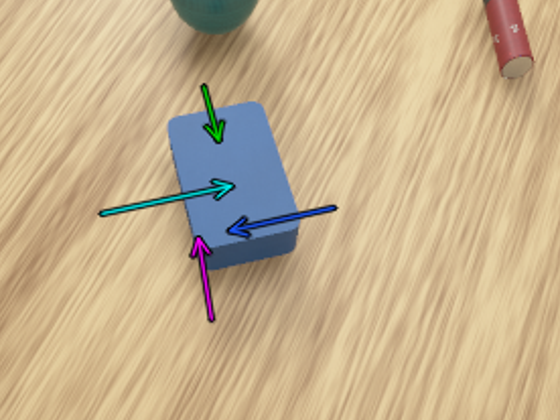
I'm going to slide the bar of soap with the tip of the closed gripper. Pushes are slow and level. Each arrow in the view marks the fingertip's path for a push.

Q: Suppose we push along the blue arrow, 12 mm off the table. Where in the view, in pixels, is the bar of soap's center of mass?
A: (231, 184)

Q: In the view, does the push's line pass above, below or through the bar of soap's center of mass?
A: Below it

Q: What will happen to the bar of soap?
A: It slides, and turns clockwise by about 45° (seen from above).
